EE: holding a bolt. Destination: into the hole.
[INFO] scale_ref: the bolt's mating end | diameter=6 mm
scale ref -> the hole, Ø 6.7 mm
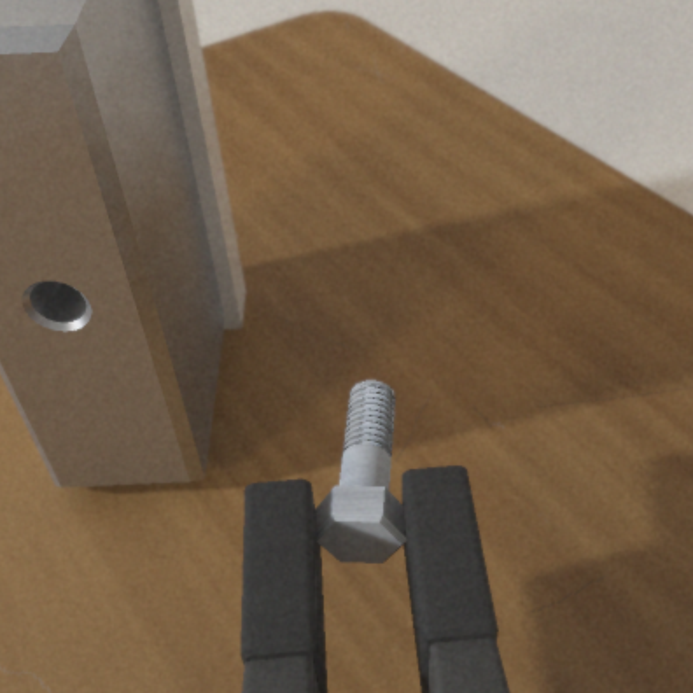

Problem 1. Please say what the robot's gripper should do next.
Swing the bolt's back end 5° right, pivoting on its tip. Move the bolt 39.9 mm left. Then push it straight in.
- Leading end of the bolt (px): (372, 395)
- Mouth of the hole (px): (57, 306)
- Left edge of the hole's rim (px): (28, 302)
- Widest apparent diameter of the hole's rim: 58 px
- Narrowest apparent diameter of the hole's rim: 39 px
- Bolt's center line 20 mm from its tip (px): (360, 526)
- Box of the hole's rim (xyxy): [28, 285, 84, 326]
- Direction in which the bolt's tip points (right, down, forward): [0.06, -0.74, 0.67]
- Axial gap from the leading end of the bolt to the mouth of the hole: 7.6 mm
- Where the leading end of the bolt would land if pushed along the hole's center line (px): (371, 353)
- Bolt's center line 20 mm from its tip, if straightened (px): (378, 526)
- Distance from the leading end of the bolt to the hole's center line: 39.9 mm
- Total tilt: 6°
